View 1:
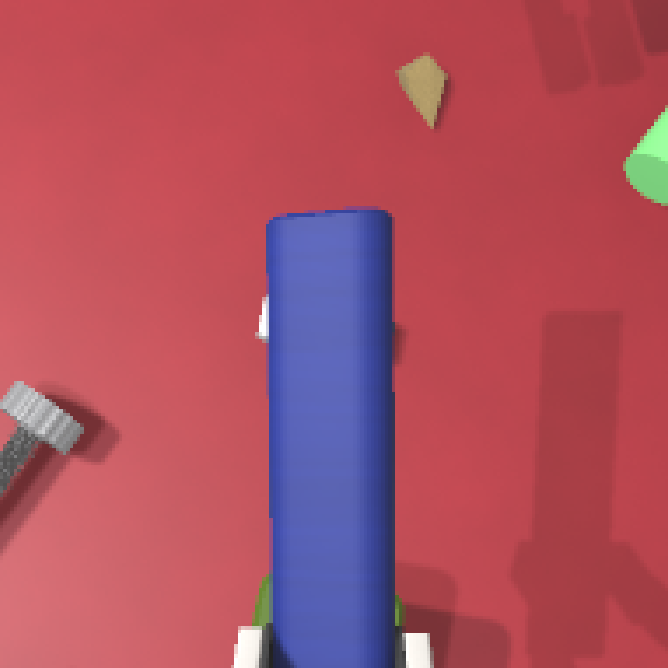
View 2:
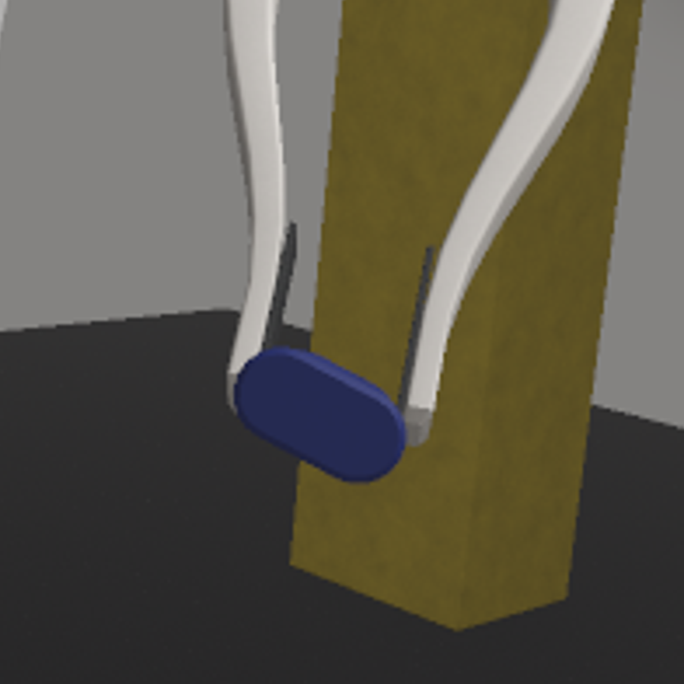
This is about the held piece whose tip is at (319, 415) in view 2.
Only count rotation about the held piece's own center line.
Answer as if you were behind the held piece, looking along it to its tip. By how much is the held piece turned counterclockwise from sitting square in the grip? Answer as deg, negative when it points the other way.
17.4
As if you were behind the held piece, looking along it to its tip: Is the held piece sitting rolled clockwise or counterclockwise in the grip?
Counterclockwise
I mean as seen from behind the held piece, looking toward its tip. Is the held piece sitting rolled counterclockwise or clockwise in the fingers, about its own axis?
Counterclockwise
